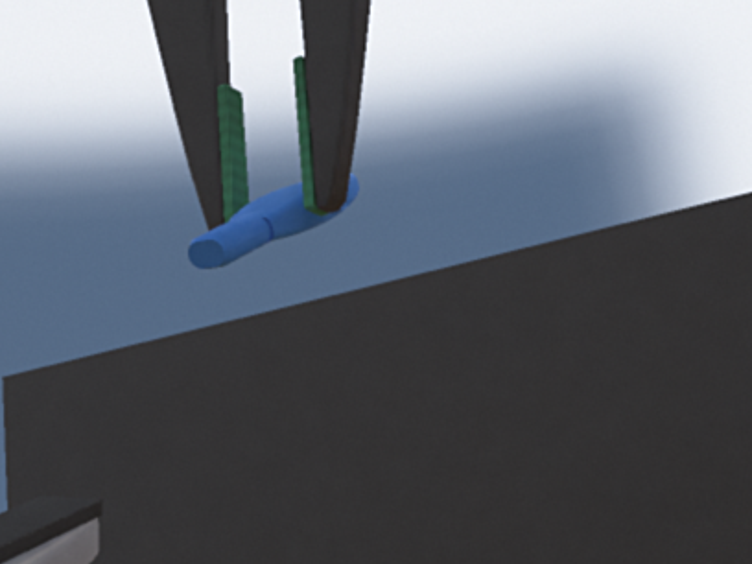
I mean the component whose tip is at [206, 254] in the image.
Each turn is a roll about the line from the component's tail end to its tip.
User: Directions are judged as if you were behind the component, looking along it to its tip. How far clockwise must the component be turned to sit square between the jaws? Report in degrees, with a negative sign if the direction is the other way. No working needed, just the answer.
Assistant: +7
